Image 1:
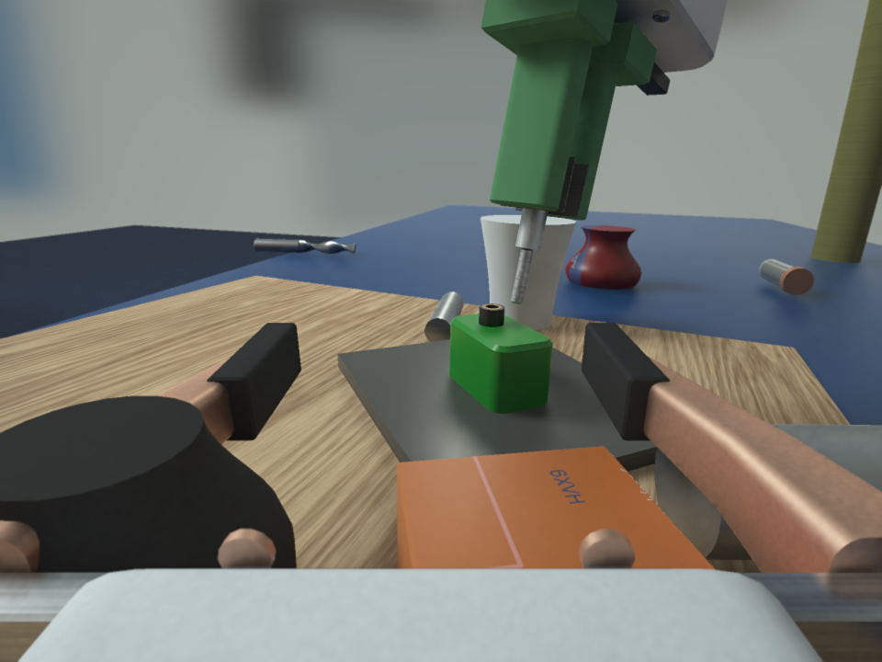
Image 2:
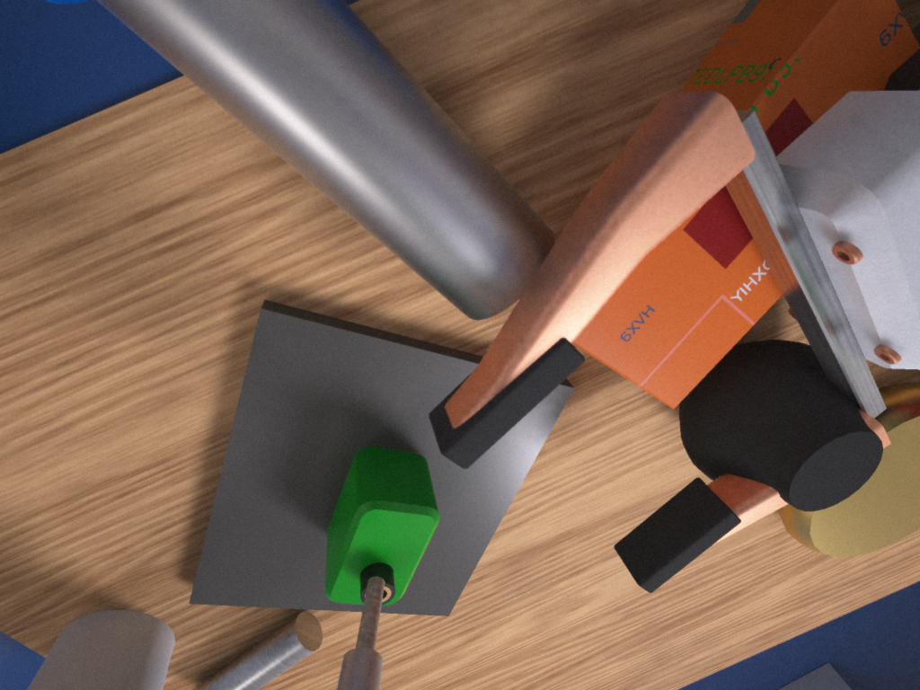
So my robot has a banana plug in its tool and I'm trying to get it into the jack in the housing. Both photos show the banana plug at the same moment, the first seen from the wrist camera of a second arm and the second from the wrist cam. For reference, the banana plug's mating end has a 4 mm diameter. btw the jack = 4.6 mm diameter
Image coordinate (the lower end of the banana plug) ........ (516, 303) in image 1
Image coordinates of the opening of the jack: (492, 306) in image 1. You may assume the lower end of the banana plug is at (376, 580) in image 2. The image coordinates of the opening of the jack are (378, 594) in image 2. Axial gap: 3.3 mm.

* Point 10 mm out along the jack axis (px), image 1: (493, 278)
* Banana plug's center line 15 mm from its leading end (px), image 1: (525, 257)
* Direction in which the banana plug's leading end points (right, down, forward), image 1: [-0.18, 0.97, 0.16]
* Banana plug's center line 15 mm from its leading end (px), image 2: (365, 644)
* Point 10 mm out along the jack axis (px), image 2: (380, 633)
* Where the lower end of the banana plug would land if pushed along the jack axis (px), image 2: (376, 568)
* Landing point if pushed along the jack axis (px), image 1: (515, 313)
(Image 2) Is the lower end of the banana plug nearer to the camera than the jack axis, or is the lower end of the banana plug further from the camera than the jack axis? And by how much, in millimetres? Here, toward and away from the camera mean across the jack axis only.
Nearer, 10.1 mm
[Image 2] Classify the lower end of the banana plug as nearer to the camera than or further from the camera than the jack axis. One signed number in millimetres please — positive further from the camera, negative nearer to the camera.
-10.1
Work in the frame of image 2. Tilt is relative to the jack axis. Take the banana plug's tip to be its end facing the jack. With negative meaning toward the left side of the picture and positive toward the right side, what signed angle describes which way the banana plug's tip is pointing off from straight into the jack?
+12°
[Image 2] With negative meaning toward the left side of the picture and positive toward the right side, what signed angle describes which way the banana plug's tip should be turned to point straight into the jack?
-12°
